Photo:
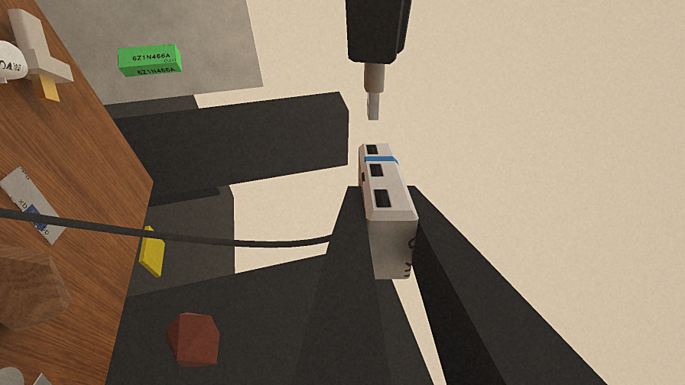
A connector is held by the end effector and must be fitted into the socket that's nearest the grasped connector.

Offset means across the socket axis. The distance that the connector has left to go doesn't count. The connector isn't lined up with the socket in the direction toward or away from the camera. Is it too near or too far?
Too near

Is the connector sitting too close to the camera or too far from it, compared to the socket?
Too close
